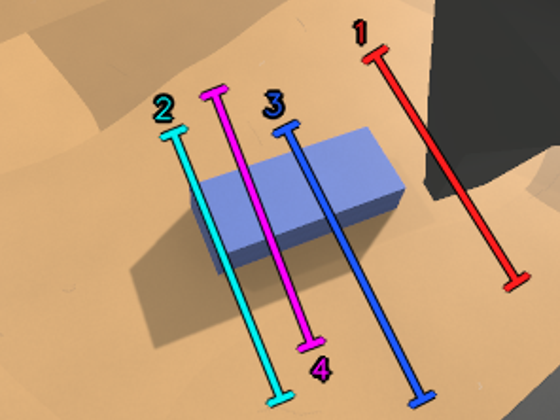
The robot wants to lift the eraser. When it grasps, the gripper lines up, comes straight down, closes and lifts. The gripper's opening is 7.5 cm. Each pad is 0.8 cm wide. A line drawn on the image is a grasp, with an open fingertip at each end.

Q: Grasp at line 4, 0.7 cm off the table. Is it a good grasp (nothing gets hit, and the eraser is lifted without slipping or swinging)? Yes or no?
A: Yes
